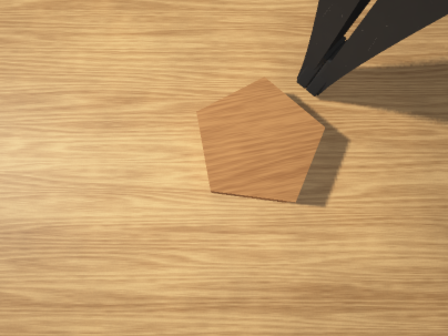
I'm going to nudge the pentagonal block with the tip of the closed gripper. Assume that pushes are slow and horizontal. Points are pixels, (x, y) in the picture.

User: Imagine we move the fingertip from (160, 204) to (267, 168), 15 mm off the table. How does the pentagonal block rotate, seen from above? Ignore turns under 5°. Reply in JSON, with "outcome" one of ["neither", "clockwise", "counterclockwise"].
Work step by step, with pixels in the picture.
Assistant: In the picture, it goes mostly right.
The center of mass is at (255, 144).
The push's line passes below the center of mass.
Pushing right, below the center of mass, turns it counterclockwise.
Answer: {"outcome": "counterclockwise"}
